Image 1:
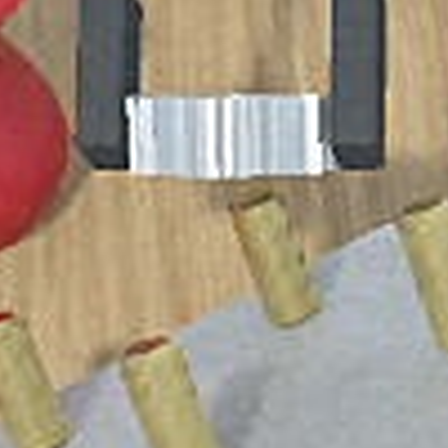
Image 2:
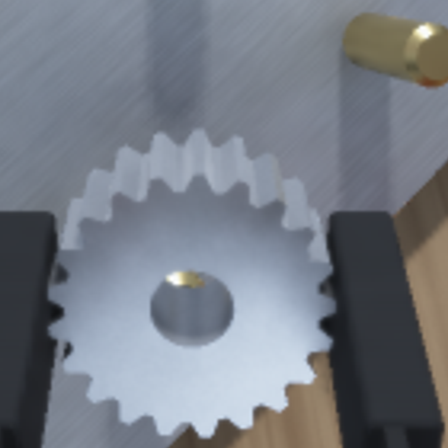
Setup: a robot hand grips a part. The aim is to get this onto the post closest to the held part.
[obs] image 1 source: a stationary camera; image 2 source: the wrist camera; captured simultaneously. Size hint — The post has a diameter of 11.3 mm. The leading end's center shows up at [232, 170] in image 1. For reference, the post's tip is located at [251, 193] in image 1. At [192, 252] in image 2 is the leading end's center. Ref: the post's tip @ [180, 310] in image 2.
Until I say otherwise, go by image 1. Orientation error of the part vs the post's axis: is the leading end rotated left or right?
Left

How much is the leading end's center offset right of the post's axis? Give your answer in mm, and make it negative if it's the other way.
-2.1

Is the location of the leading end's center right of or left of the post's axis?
Left

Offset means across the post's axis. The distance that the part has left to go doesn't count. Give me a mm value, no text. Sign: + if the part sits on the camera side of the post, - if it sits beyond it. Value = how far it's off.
11.7

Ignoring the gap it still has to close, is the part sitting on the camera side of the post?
Yes

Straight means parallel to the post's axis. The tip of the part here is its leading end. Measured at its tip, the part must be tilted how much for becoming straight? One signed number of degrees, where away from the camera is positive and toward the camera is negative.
+9.2°

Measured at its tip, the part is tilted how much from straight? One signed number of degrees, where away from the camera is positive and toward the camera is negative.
-9.2°

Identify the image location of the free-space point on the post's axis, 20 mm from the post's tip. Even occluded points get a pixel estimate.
[218, 99]

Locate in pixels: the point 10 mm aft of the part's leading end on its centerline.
[231, 118]

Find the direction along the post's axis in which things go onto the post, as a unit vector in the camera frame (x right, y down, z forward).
[0.30, 0.89, 0.35]

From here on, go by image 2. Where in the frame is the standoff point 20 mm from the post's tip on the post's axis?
[218, 365]

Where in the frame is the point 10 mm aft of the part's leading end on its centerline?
[192, 291]

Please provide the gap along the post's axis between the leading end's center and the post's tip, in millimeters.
8.2 mm

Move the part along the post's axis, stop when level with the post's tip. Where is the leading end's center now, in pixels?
[177, 236]

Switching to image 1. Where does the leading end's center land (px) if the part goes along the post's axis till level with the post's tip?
[246, 209]

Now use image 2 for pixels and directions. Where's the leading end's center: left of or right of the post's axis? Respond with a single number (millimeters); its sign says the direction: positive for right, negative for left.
-0.4
